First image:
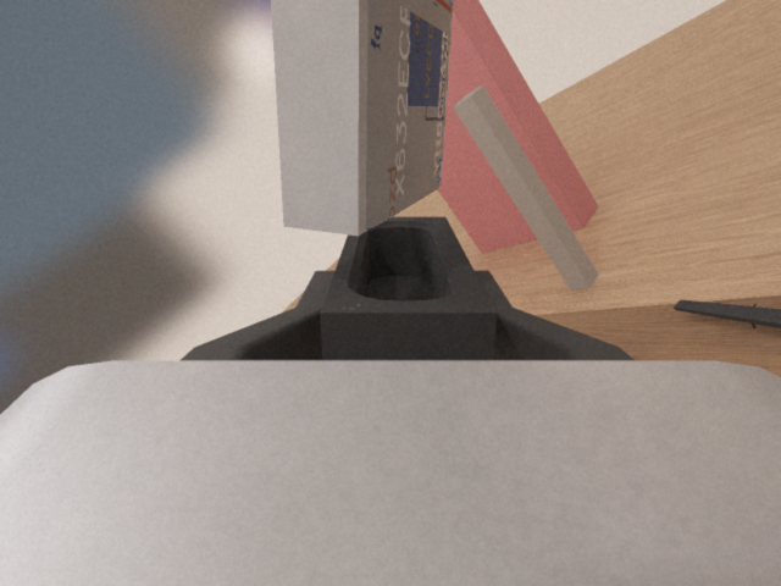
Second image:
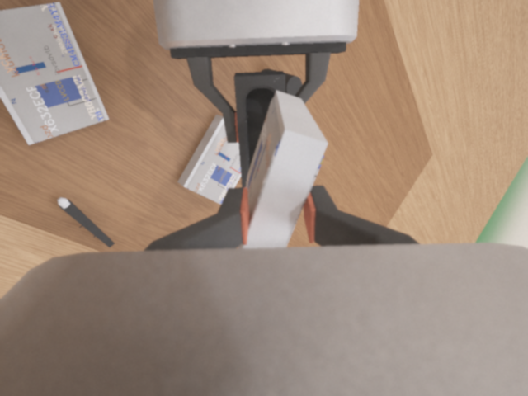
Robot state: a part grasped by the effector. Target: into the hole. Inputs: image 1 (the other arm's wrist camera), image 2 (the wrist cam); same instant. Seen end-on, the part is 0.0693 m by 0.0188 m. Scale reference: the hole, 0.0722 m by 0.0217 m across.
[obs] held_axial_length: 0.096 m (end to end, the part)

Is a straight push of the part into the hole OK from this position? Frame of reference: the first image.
No. Roll the part 19.5 degrees counterclockwise, as seen from its tail end. Shift the part 5.8 mm right and 1.2 mm away from the camera. Then guide it straight in.
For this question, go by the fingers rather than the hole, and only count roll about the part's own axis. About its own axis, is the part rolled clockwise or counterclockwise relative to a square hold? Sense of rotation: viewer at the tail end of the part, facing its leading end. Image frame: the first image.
clockwise
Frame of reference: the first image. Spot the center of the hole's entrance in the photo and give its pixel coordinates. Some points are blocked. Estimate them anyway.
[401, 249]
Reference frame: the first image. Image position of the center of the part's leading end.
[380, 201]
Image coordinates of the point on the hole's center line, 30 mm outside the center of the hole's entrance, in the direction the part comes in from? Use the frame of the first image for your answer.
[402, 137]
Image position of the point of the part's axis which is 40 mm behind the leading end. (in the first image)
[383, 32]
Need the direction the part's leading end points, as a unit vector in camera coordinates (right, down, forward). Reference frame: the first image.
[-0.03, 0.93, 0.37]
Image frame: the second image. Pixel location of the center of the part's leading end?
[271, 144]
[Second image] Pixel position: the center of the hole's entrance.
[262, 140]
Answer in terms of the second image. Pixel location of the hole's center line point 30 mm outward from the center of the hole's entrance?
[263, 155]
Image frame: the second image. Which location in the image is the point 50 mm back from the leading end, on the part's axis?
[273, 172]
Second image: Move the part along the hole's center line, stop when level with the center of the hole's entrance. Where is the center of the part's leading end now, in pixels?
[270, 138]
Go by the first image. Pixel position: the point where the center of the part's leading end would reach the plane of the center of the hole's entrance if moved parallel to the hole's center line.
[380, 251]
